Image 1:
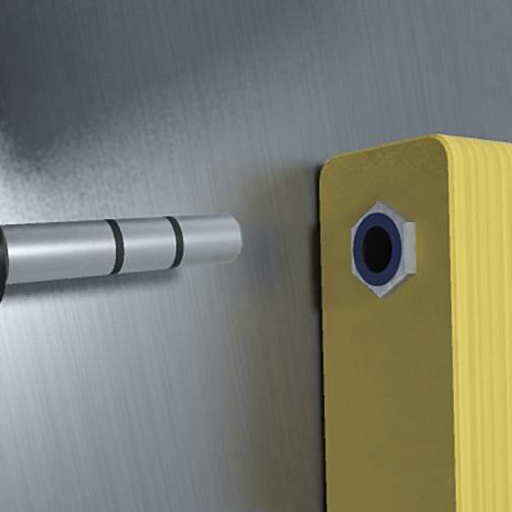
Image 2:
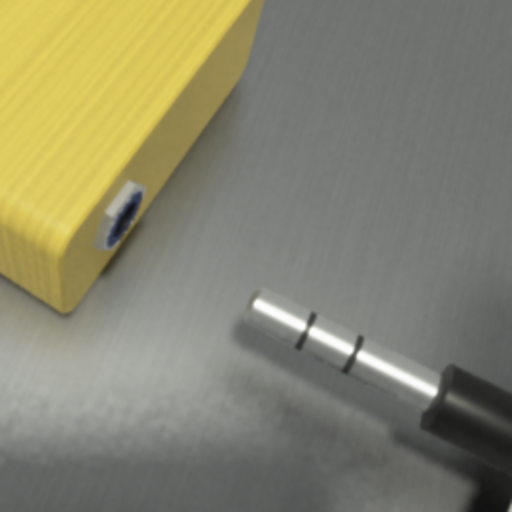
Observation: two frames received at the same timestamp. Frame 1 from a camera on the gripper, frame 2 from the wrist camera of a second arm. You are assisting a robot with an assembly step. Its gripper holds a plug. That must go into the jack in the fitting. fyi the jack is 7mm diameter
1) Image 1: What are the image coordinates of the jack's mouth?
[376, 249]

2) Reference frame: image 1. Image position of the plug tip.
[234, 237]

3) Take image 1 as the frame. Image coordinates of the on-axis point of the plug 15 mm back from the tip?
[124, 245]

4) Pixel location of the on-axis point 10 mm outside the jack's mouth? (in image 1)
[322, 249]

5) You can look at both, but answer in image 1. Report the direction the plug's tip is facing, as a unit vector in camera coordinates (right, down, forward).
[0.79, -0.09, 0.61]

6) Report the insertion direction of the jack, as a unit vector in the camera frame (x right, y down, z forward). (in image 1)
[0.80, -0.02, 0.60]

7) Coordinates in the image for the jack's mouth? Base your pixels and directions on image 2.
[125, 219]

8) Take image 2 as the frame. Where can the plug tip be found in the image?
[248, 302]

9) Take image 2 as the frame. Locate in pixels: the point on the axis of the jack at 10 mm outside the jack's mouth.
[175, 249]

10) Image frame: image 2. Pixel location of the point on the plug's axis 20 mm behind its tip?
[371, 363]

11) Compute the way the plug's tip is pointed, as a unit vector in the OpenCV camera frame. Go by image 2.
[-0.86, -0.41, 0.29]

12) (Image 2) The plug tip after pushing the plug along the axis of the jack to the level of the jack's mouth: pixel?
[120, 226]

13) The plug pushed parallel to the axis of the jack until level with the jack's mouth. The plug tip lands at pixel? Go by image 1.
[376, 238]

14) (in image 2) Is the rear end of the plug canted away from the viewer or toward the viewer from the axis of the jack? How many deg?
0 deg

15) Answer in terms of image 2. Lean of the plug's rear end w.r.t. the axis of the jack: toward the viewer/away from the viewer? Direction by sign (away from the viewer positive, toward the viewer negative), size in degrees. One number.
0

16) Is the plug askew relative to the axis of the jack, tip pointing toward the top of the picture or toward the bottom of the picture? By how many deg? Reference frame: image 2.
Down, 4 deg

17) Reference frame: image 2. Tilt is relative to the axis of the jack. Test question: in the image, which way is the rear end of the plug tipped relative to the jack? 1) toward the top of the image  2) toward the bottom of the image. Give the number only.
1

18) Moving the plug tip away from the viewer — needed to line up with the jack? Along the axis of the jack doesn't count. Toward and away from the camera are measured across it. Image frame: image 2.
Yes
